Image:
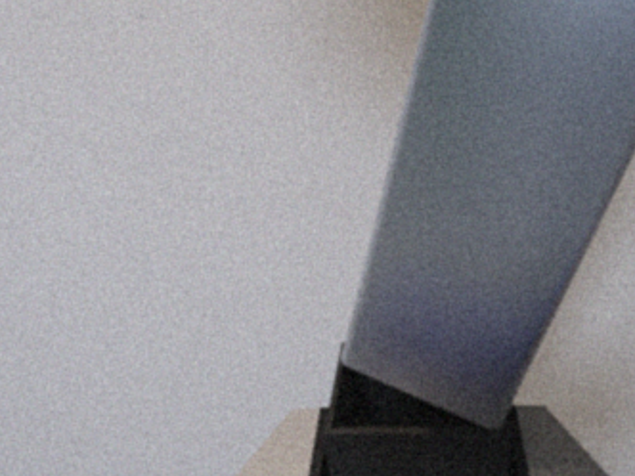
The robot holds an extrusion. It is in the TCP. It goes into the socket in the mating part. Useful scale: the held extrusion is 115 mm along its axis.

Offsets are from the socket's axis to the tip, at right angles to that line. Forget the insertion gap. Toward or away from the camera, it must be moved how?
Away from the camera

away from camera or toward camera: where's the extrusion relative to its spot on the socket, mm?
toward camera, 2 mm

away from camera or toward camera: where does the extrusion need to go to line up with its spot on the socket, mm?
away from camera, 2 mm

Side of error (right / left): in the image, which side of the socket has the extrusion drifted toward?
Right

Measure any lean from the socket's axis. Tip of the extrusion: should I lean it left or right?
Right.

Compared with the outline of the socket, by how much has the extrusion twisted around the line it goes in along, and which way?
Clockwise, 19°.
